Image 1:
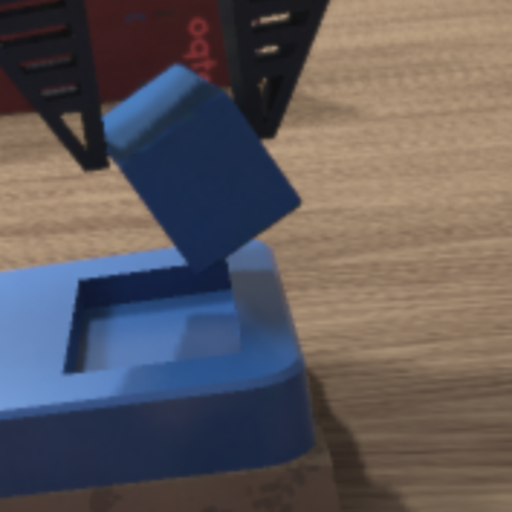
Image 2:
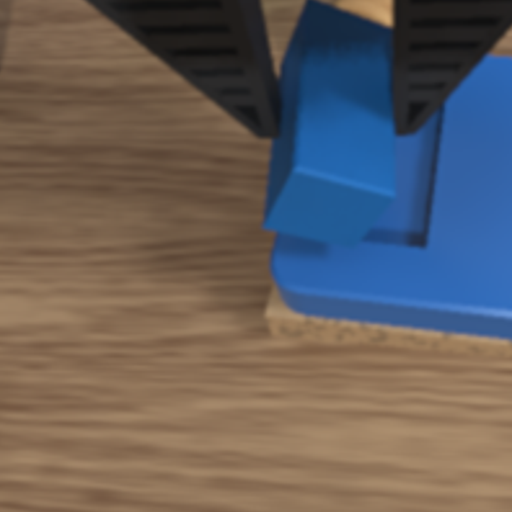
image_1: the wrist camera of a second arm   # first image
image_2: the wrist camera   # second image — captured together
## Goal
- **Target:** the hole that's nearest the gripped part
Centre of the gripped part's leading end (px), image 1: (224, 214)
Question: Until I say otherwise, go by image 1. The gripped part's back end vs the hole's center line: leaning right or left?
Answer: Left
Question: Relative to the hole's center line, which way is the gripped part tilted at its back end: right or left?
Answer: Left
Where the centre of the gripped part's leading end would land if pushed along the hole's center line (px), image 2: (320, 186)
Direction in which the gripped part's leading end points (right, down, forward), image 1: [0.59, 0.79, 0.15]
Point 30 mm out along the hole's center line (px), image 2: (380, 48)
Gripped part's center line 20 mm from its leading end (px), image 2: (349, 89)
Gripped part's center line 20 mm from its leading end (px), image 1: (151, 110)
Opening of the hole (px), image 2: (384, 154)
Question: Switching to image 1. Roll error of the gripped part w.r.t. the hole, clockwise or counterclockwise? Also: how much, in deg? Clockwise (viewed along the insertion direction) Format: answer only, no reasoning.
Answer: Counterclockwise, 9°
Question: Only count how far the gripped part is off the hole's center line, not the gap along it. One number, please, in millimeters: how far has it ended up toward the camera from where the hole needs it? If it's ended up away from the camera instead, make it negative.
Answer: -10.6 mm
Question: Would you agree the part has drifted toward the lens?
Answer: No
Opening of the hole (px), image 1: (152, 312)
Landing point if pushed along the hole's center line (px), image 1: (234, 280)
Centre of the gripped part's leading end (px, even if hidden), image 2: (313, 154)
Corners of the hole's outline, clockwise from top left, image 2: (348, 75), (447, 83), (426, 248), (310, 236)
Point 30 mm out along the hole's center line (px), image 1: (121, 119)
